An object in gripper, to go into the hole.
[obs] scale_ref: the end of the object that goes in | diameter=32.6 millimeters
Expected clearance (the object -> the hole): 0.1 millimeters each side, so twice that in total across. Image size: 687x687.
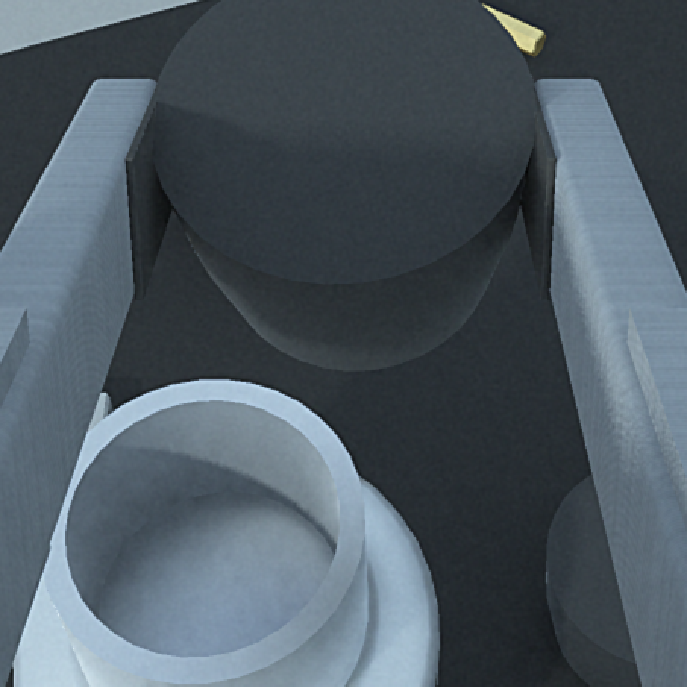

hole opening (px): [203, 521]
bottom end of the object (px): [358, 245]
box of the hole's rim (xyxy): [65, 400, 339, 657]
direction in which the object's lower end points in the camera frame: [0.05, 0.53, 0.84]
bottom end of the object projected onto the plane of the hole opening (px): [364, 432]
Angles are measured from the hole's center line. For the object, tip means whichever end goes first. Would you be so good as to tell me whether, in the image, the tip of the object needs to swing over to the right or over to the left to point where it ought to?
It needs to swing 3° over to the left.
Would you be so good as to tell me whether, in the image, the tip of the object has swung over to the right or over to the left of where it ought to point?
It has swung 3° over to the right.
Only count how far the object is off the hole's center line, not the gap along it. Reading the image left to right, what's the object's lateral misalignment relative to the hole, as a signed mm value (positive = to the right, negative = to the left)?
+20.7 mm
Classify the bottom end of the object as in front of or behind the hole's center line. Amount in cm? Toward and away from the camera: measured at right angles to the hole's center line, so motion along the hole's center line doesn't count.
behind, 0.87 cm
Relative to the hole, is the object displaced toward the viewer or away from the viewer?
Away from the viewer
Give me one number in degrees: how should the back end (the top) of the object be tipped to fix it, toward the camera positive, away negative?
-7°
